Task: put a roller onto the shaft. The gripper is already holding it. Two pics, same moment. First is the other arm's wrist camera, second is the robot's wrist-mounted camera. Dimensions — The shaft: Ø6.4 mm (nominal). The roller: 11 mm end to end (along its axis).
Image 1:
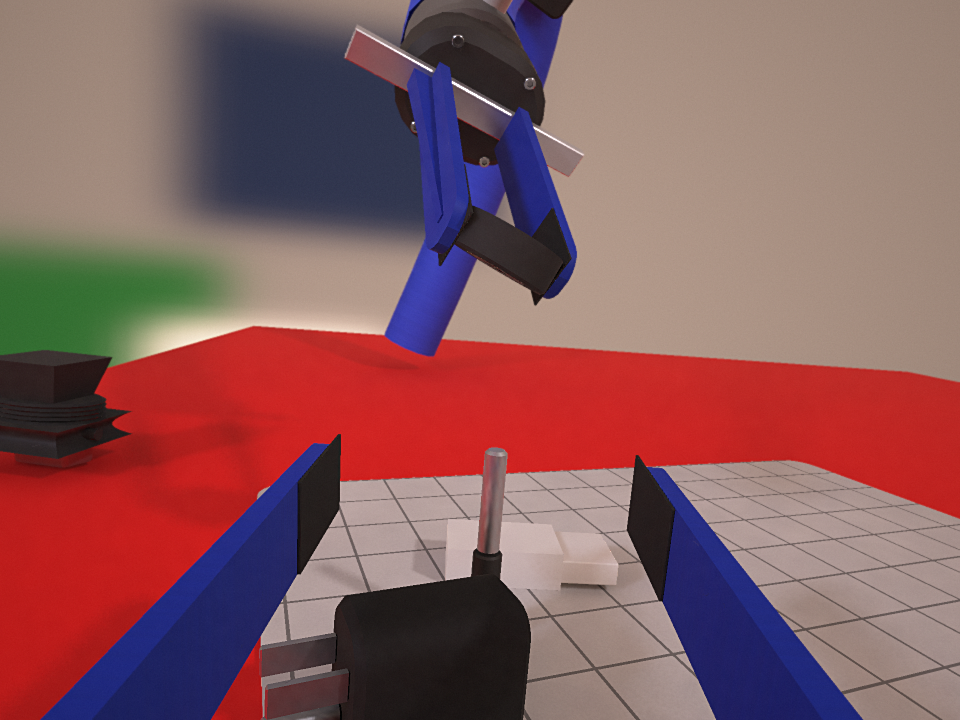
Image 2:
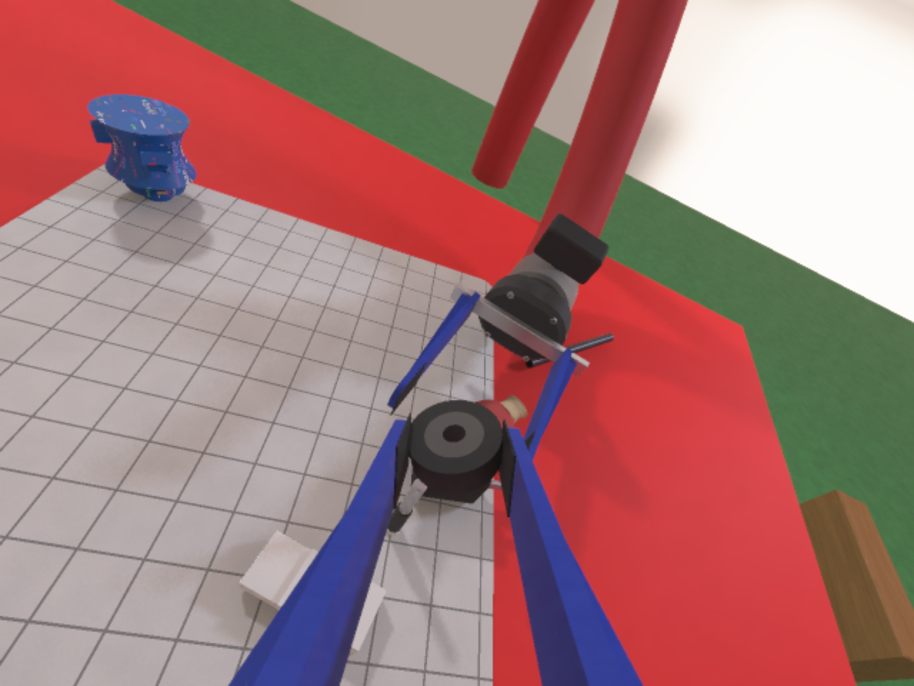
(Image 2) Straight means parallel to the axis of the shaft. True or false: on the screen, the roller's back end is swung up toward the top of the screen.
True
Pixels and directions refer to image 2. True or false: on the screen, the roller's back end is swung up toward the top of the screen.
True
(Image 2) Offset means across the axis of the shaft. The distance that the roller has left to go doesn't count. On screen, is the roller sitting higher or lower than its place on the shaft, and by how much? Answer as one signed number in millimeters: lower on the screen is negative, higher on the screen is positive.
-11.0 mm
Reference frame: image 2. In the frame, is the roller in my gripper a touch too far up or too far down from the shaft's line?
down
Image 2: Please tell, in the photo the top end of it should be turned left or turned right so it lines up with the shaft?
right
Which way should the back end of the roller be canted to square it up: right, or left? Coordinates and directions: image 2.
It should be canted right.
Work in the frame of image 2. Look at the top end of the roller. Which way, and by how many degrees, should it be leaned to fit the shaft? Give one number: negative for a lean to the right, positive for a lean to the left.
-24°
